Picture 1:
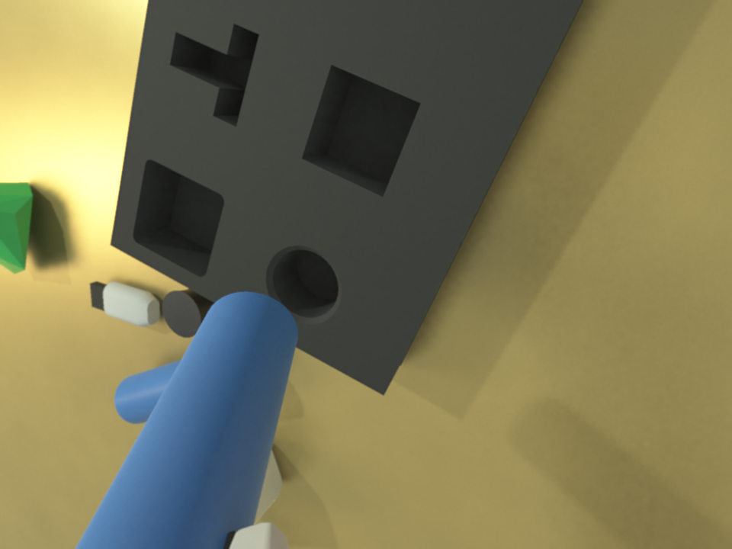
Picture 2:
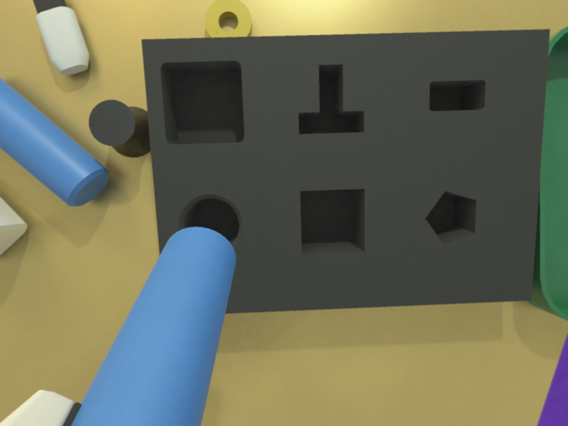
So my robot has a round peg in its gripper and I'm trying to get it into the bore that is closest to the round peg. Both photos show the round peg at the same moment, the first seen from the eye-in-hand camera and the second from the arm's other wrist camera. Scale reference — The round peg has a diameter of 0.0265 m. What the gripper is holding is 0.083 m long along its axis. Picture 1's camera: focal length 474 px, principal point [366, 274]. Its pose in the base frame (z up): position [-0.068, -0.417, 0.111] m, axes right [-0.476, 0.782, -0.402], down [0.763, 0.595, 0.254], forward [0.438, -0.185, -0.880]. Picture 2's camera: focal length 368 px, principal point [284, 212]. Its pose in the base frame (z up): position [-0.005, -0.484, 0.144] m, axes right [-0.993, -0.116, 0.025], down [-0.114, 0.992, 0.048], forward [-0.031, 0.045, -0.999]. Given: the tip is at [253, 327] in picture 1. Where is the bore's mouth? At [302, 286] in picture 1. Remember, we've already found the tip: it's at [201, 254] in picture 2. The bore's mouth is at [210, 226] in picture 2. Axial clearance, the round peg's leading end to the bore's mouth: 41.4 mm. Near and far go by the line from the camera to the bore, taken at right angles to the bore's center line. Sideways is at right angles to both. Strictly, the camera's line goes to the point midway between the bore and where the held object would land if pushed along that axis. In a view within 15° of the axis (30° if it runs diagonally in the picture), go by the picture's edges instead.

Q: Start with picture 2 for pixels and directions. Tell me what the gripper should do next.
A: Swing the round peg's back end 2.3° right and 20.1° up in the image, pivoting on its tip. Move the round peg 3.4 mm left and 3.1 mm up in the image. Then push it straight in.
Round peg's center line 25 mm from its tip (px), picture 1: [230, 386]
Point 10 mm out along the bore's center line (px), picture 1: [290, 295]
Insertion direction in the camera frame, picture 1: [0.32, -0.30, 0.90]
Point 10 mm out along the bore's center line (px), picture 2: [207, 230]
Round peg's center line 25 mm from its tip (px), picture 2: [184, 300]
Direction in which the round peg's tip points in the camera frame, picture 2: [0.01, -0.48, 0.88]
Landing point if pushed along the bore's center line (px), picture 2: [218, 232]
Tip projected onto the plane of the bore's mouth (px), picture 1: [312, 282]
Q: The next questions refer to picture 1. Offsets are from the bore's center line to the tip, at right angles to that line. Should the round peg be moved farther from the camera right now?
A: Yes
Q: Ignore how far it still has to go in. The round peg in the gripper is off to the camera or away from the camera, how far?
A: To the camera, 4.4 mm.
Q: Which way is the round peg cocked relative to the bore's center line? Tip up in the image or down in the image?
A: Up
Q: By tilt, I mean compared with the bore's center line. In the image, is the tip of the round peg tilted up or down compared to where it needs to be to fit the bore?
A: up
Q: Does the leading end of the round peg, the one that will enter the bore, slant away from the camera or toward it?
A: away
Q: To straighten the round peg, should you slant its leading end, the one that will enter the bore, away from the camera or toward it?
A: toward
